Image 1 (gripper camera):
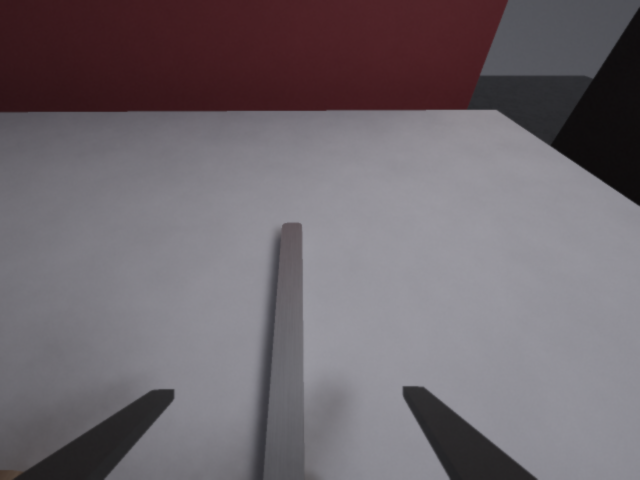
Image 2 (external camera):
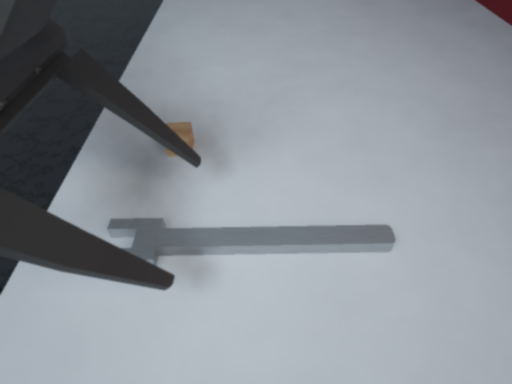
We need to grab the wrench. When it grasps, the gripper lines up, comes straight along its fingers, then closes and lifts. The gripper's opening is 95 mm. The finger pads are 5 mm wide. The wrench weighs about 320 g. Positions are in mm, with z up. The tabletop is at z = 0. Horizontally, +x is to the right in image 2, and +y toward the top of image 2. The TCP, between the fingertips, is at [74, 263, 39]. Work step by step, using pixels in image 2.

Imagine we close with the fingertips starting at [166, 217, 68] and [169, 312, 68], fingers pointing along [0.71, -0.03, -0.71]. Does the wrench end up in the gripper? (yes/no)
Open fingertips: [348, 239] and [327, 130]
Their height above the table: 68 mm
Way in: clear.
Between the pads: nothing. They close 79 mm to the side of it.
Answer: no
